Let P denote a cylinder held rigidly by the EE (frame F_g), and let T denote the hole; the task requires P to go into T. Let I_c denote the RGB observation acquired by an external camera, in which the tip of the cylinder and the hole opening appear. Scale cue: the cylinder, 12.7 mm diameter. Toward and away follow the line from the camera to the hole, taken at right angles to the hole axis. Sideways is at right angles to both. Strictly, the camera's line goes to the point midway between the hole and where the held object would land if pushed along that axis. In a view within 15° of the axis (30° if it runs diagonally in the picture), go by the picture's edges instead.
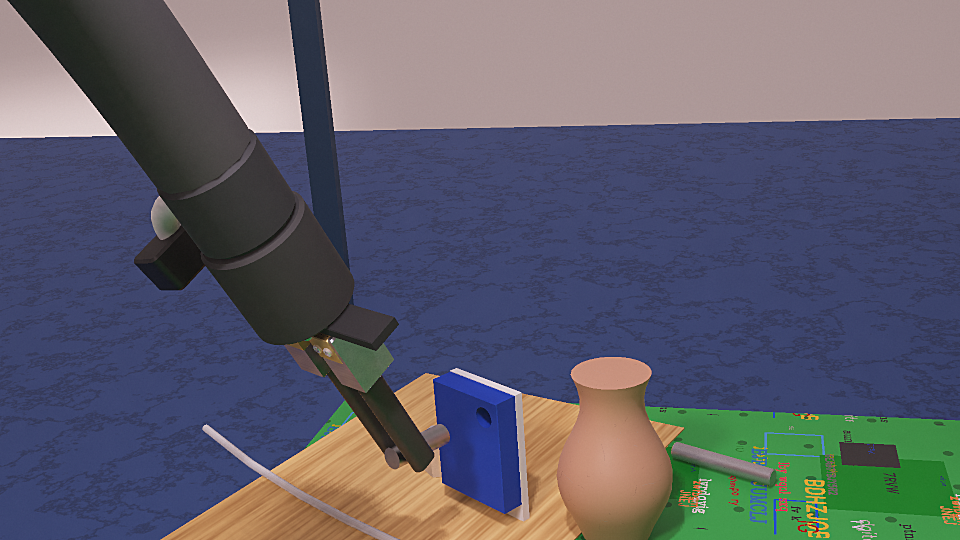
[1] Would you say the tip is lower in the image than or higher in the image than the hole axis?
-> Higher
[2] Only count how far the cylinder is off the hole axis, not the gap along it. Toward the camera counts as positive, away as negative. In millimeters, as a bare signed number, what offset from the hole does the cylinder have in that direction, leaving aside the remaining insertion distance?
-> -3.7
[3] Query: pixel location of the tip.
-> (442, 434)
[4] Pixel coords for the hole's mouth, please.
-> (483, 417)
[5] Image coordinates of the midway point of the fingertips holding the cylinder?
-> (412, 457)
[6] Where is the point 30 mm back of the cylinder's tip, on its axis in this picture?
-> (404, 452)
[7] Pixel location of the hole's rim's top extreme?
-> (478, 407)
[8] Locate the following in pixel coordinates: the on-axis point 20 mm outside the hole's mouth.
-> (458, 429)
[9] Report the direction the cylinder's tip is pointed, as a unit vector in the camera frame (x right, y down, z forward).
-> [0.69, -0.24, 0.69]
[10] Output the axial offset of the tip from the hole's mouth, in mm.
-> 29.6 mm
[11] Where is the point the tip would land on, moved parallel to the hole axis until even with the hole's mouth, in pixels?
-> (479, 416)
